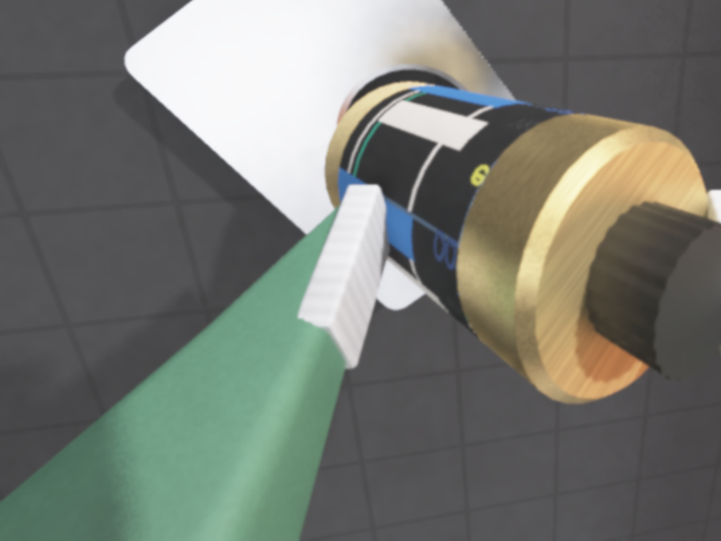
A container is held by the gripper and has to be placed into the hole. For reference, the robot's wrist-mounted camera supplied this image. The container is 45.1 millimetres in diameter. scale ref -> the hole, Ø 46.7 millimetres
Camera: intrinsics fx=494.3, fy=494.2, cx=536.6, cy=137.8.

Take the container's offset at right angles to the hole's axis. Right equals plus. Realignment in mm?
0.8 mm
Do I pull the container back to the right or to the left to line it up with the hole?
right
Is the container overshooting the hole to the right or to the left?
left
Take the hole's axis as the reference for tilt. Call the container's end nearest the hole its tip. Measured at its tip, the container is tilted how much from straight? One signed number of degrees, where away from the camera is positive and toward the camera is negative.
+14°
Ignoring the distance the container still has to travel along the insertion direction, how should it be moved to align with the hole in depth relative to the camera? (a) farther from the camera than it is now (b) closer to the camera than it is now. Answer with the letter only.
a
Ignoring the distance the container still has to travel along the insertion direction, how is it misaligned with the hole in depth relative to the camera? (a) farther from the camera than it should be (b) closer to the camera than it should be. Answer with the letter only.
b
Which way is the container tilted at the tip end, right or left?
Left
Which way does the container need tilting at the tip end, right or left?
Right
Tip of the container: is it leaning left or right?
Left.
